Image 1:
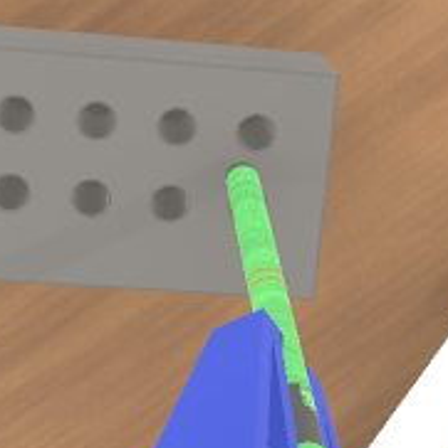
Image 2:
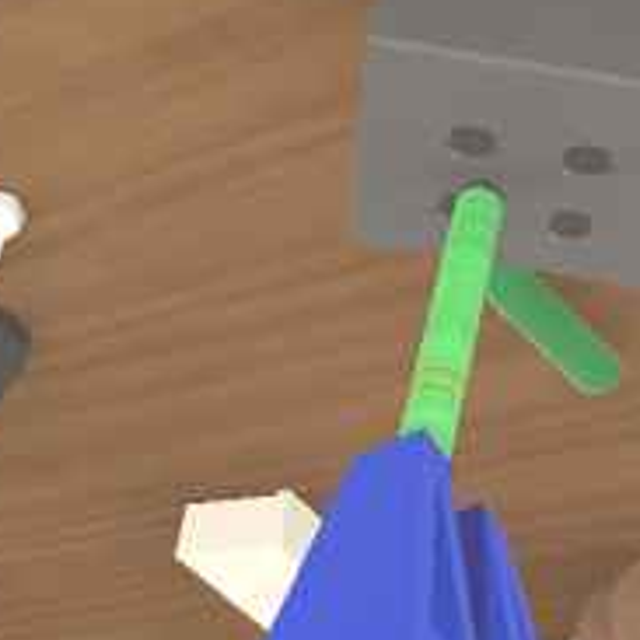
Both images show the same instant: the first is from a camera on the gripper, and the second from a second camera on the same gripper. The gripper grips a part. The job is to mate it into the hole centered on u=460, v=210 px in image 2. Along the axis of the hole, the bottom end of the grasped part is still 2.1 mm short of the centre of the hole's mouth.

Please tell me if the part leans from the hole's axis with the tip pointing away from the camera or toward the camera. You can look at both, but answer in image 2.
away
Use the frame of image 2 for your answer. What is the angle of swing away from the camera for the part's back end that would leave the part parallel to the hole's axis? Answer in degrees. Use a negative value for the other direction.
16
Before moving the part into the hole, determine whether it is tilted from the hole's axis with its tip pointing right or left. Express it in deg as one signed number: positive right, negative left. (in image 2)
3
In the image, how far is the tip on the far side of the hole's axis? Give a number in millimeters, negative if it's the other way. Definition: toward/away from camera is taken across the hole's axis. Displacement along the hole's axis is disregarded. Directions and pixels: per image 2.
-5.3
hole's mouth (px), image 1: (256, 133)
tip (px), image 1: (241, 175)
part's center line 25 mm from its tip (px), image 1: (266, 284)
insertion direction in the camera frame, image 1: [-0.12, -0.20, 0.97]
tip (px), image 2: (480, 198)
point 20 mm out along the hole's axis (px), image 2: (431, 396)
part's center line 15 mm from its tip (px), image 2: (456, 307)
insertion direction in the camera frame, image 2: [0.13, -0.80, 0.58]
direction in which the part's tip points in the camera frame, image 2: [0.15, -0.60, 0.78]
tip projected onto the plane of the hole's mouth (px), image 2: (483, 180)
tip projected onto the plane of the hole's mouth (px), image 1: (240, 172)
